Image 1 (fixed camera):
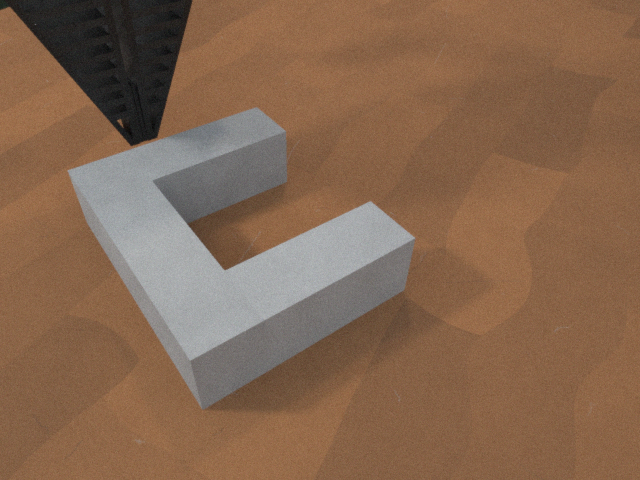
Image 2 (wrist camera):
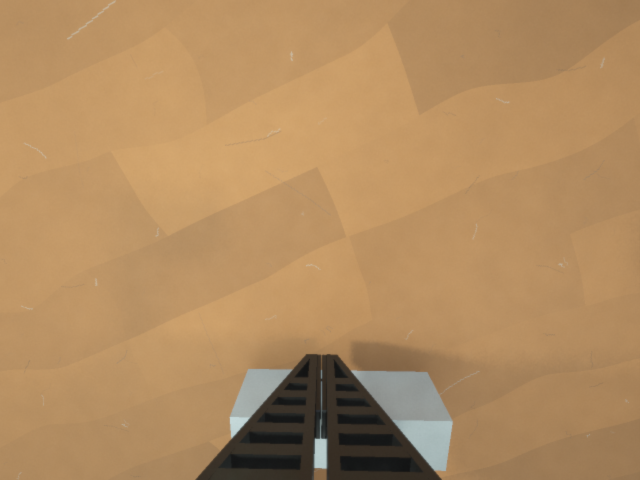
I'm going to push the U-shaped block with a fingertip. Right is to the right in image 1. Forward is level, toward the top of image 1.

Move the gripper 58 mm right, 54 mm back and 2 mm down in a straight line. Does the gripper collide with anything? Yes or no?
Yes
